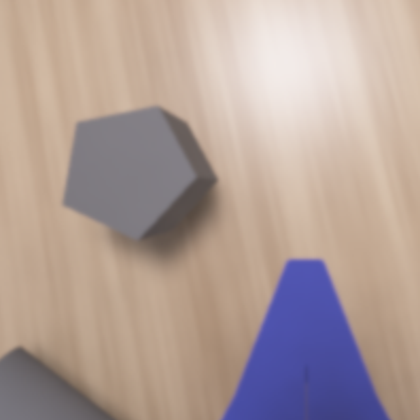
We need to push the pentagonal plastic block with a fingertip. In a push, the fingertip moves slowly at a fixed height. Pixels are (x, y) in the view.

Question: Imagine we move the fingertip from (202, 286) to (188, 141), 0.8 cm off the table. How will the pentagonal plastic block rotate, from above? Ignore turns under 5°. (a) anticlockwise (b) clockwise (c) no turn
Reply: a
